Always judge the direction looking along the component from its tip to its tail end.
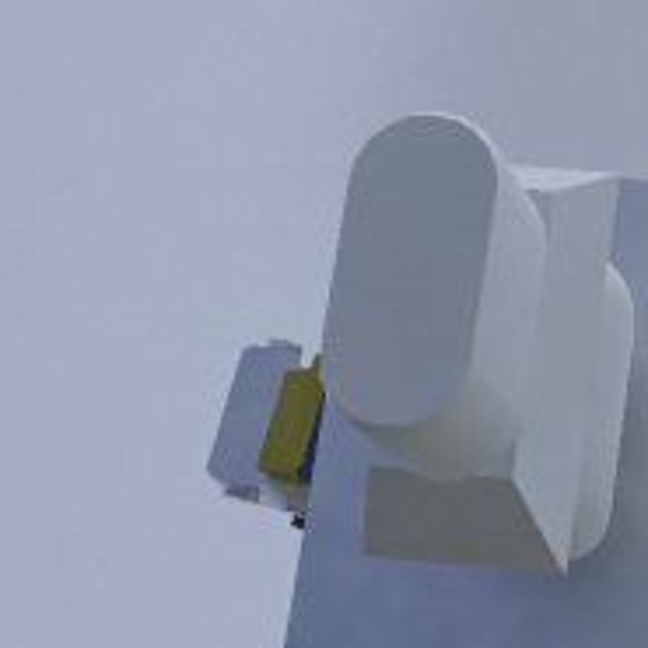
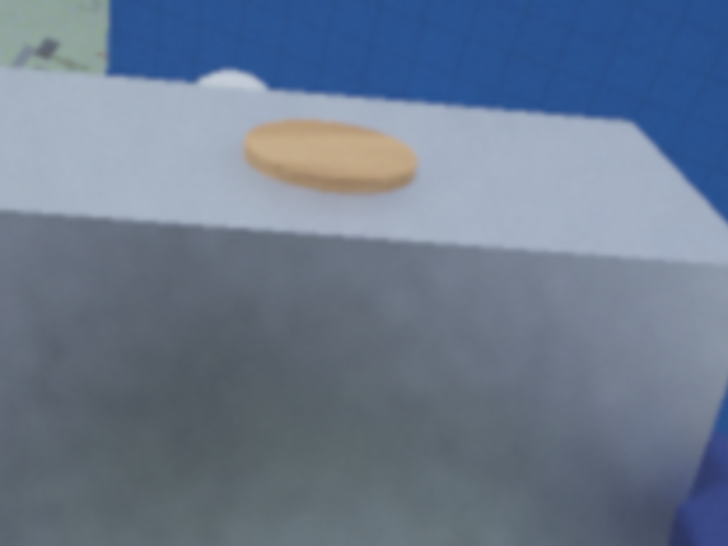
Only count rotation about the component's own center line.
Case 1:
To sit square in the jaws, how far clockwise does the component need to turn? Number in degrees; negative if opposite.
8

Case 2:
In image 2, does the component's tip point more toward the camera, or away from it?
away

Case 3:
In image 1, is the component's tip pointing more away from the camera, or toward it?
toward
